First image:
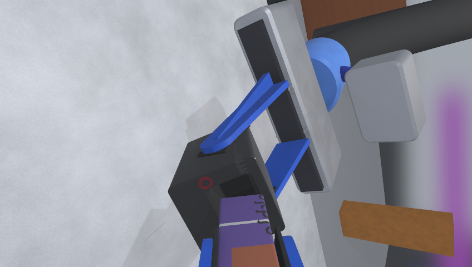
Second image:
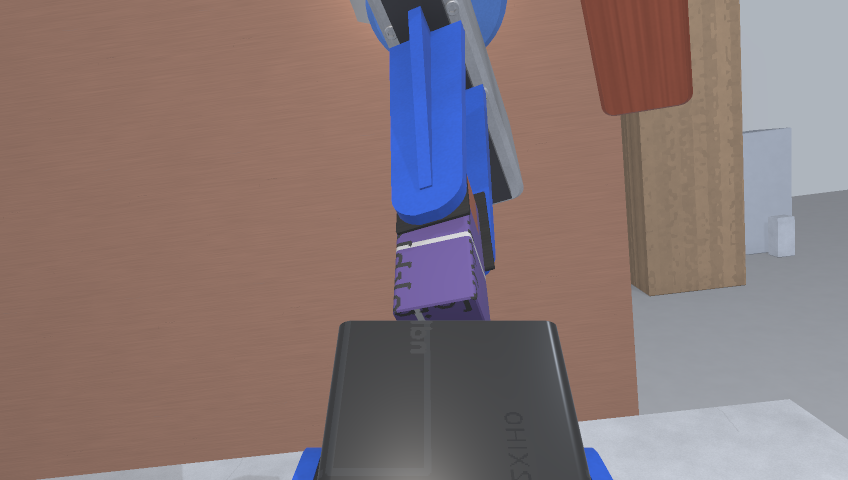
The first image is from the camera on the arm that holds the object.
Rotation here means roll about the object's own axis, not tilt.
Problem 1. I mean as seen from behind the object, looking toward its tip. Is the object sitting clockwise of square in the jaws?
no
